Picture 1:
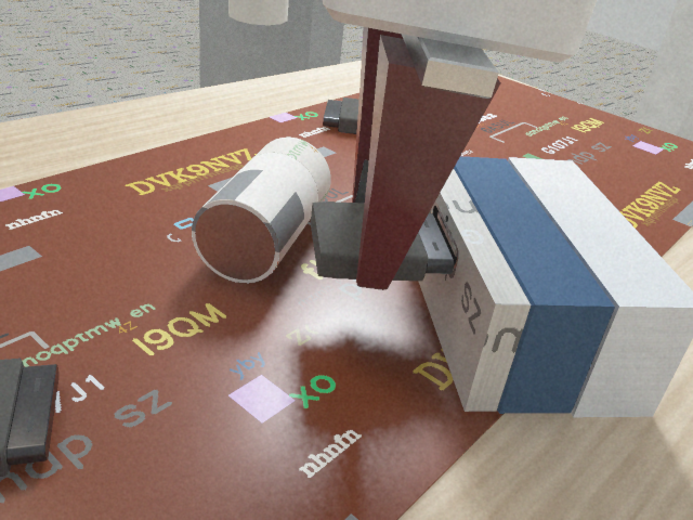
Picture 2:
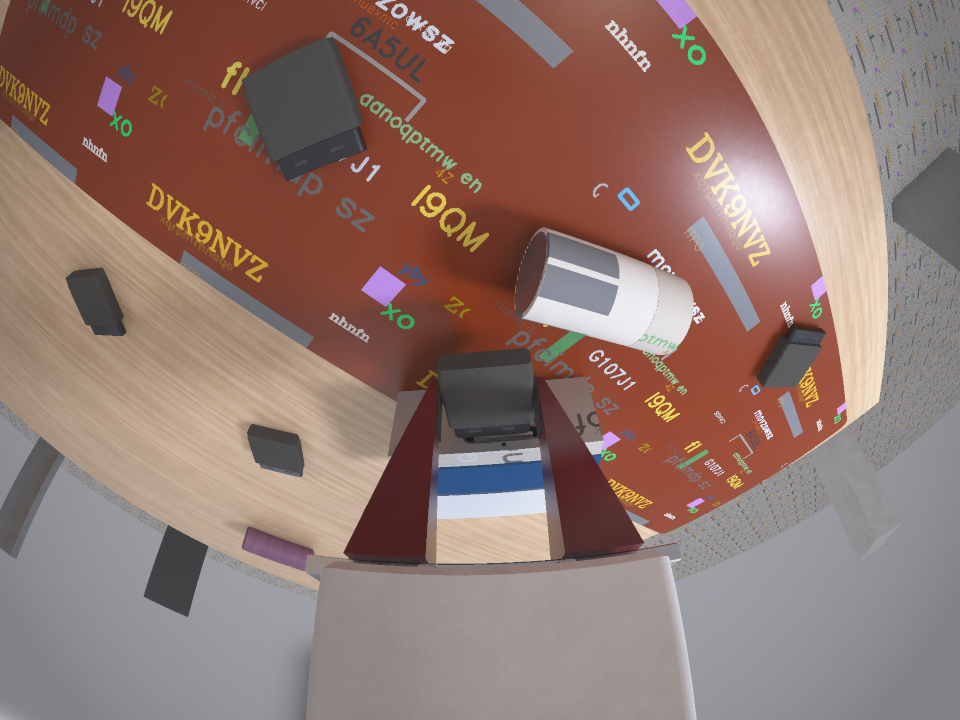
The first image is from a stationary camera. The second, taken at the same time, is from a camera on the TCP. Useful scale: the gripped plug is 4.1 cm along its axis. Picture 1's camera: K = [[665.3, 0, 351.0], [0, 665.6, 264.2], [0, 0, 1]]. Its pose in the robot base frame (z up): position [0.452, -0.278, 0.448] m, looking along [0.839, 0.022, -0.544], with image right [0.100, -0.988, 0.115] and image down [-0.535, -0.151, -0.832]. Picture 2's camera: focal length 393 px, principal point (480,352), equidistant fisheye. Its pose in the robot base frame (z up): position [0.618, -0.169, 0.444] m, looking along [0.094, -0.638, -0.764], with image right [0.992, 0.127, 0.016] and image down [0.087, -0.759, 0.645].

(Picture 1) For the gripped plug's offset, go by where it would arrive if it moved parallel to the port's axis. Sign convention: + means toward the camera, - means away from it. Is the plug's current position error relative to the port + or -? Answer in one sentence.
The error is +.
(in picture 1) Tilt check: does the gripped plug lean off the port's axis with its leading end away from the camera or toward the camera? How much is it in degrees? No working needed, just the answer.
0.0 deg
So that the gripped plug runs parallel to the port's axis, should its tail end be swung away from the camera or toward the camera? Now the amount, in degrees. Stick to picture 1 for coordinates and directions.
0.0 deg
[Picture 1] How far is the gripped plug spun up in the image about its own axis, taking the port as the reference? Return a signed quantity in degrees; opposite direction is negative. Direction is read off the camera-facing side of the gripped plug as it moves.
0.0
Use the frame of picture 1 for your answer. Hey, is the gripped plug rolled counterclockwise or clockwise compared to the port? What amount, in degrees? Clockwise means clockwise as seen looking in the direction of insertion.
0.0 deg
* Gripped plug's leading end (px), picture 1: (441,242)
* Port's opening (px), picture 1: (444,233)
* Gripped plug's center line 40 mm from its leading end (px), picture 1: (319,237)
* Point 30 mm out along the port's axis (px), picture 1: (355,230)
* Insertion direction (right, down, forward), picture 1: [0.99, 0.03, 0.16]
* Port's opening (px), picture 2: (503,434)
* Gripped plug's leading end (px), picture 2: (492,431)
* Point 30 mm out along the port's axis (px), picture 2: (498,385)
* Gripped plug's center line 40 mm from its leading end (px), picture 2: (484,362)
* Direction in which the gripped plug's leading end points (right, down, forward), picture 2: [0.10, 0.76, 0.64]
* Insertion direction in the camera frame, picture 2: [0.10, 0.76, 0.64]
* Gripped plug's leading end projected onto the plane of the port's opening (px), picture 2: (492,433)
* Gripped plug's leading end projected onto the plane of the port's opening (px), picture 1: (447,242)
